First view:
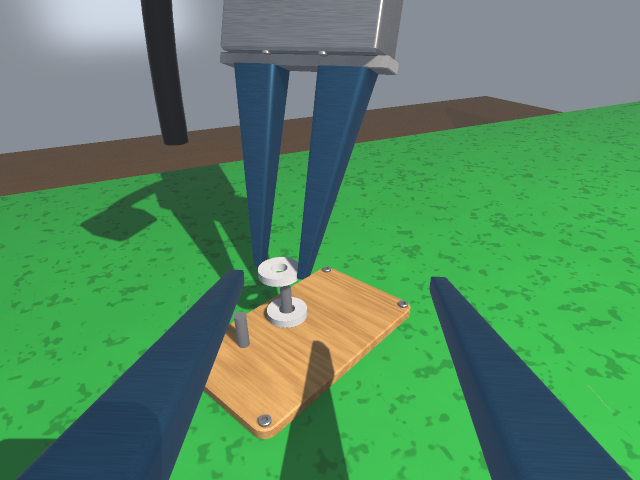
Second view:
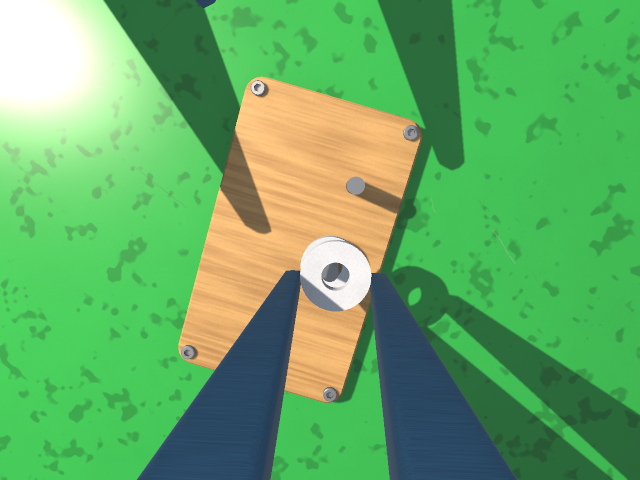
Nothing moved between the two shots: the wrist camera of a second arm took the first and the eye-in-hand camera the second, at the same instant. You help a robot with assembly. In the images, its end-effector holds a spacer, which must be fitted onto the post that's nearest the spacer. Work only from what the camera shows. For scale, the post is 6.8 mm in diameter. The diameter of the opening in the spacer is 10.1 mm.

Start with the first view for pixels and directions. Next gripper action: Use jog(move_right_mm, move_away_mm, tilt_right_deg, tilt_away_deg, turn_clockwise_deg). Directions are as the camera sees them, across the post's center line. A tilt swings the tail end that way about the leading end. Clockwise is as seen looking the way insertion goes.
jog(2.8, 0.1, 0, 0, 0)
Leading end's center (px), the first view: [279, 275]
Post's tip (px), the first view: [285, 288]
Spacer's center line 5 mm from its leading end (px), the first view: [279, 268]
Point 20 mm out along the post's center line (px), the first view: [283, 260]
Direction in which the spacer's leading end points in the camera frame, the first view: [0.02, 0.88, 0.48]
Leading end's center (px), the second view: [335, 273]
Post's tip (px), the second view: [329, 273]
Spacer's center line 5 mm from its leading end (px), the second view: [335, 276]
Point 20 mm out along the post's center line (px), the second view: [328, 284]
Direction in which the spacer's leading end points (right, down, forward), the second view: [0.04, -0.11, 0.99]
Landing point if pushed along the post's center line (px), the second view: [335, 269]
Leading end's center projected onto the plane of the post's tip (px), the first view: [280, 288]
